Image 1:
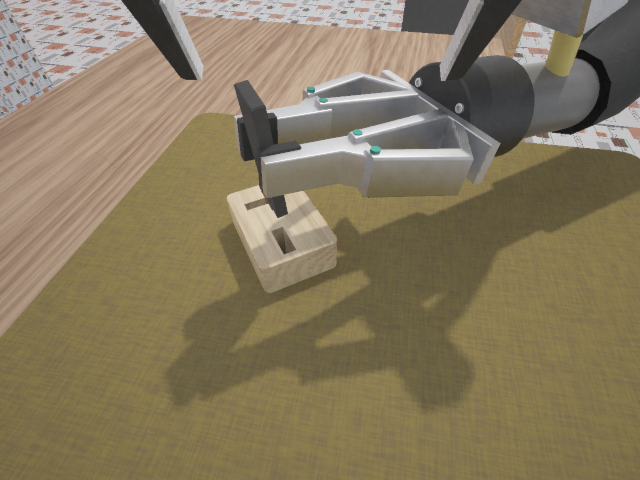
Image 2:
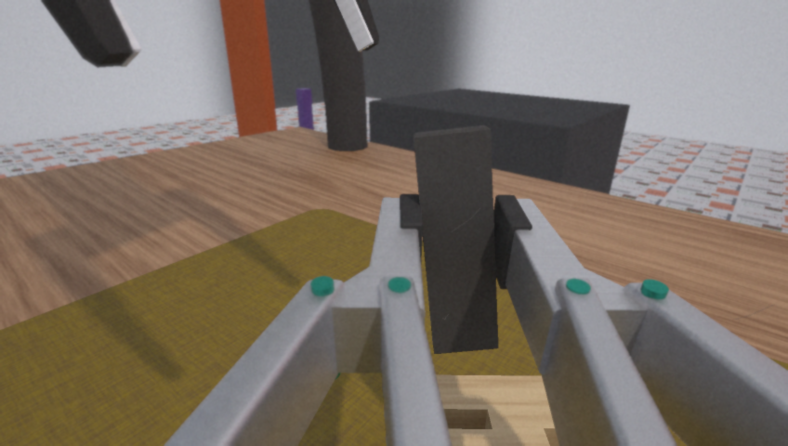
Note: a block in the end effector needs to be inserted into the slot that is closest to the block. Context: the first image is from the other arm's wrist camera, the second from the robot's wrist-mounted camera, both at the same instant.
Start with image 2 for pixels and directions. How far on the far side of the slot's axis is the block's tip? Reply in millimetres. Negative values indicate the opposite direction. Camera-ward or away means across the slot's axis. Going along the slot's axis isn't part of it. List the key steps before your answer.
Image 2: lower end at (464, 346), slot at (458, 418)
Image 1: lower end at (276, 204), slot at (283, 240)
Let g be the gap along the axis, d the offset away from image 2's camera, and s the offset to the right in image 2
s ≈ -0.1 mm
In image 2 it looks 21.1 mm out along the axis: 0.66 g + 0.75 d = 21.1
In image 1 it looks -1.3 mm across the axis (right is positive): -1.0 d - 0.07 s = -1.3
Solving: g = 30.5 mm, d = 1.3 mm
So: 1.3
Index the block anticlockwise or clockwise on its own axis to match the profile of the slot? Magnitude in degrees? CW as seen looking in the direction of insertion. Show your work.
Across its lower end, its midline runs from (435, 349) to (494, 344)
Matched to the slot, that would run from (435, 349) to (494, 344)
So it's rolled about 0°
So: 0°
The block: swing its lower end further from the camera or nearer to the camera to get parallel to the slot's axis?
further
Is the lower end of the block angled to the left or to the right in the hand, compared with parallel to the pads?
right
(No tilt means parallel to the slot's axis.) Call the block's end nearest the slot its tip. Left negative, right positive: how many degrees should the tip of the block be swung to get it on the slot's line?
-8°
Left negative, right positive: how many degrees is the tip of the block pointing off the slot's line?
8°
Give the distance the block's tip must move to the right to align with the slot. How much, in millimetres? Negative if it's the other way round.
0.1
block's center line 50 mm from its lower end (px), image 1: (258, 131)
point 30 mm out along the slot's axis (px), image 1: (278, 204)
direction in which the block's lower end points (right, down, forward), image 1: [0.05, 0.54, 0.84]
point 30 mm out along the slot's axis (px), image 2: (464, 350)
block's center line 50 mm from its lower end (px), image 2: (454, 195)
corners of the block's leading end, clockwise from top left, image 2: (434, 344), (492, 339), (496, 348), (436, 354)
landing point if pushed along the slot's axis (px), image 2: (458, 415)
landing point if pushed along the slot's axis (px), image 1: (281, 240)
